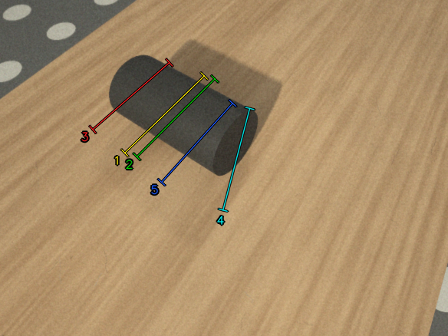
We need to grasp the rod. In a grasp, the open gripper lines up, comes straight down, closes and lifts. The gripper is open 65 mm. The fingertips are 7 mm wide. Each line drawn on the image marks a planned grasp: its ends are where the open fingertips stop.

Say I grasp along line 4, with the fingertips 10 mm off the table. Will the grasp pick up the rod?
No
